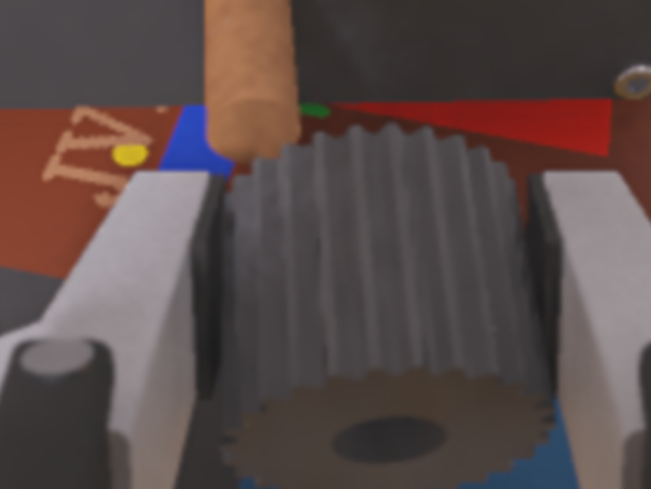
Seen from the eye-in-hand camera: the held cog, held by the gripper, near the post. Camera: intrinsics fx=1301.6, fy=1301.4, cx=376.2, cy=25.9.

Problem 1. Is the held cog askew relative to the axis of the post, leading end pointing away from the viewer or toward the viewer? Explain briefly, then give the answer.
If it were straight, the held cog would be seen about 51° from end-on
It's seen about 58° from end-on
Its rear end leans 58 - 51 = 7° away from the viewer, so its leading end points toward the viewer
=> Toward
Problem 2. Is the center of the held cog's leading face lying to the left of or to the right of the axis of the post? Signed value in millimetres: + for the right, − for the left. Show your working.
Leading end at (368, 211), post at (253, 132)
Gap along the axis ≈ 12.7 mm
Pushed straight on, it lands at (356, 116)
Its miss has a component of 104.0 px to the right
Scale that way ≈ 9.72 px/mm
Offset = 104.0 / 9.72 = 10.7 mm
=> 10.7
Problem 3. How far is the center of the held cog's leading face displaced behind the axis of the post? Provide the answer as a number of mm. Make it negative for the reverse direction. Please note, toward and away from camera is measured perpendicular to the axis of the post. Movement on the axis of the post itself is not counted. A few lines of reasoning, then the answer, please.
Leading end at (368, 211), post at (253, 132)
Gap along the axis ≈ 12.7 mm
Pushed straight on, it lands at (356, 116)
Its miss has a component of 6.3 px toward the viewer
Scale that way ≈ 6.68 px/mm
Offset = 6.3 / 6.68 = 0.9 mm
=> -0.9
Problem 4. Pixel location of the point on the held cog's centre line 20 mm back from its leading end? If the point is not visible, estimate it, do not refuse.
(386, 410)
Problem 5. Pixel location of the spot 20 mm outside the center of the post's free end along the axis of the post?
(260, 291)
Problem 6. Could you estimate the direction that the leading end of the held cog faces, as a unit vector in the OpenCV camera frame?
[-0.08, -0.77, 0.64]
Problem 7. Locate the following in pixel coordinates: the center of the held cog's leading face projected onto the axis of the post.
(257, 228)
